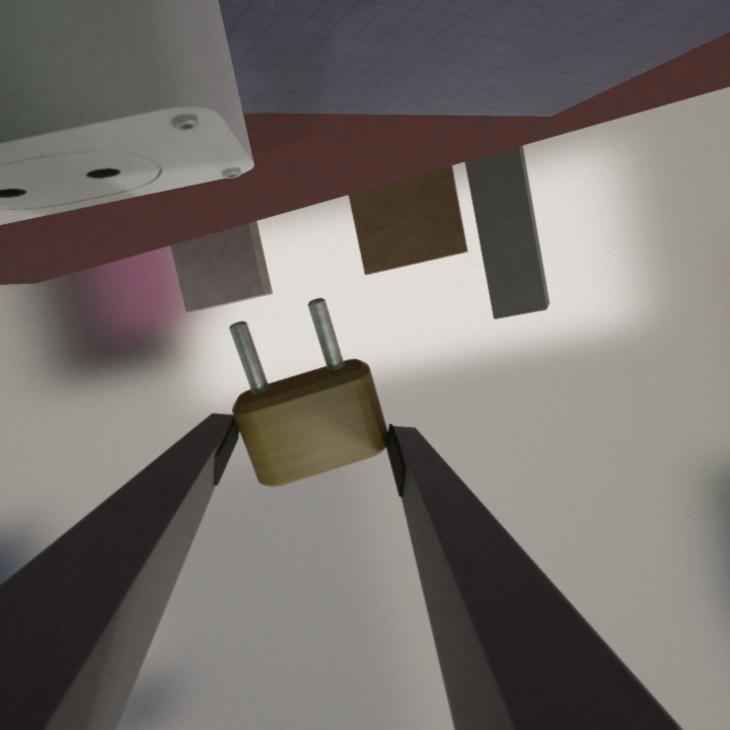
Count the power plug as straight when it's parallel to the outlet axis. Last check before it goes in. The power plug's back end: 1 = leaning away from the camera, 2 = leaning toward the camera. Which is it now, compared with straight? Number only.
1
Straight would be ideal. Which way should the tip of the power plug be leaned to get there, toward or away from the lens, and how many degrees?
Away from the lens, 11°
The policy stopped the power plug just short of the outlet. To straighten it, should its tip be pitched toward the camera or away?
Its tip should be pitched away from the camera.
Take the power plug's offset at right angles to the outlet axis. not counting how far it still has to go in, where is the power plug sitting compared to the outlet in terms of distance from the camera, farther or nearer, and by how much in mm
farther, 9.0 mm
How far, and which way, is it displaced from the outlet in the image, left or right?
38.0 mm right
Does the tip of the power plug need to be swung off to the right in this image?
Yes.
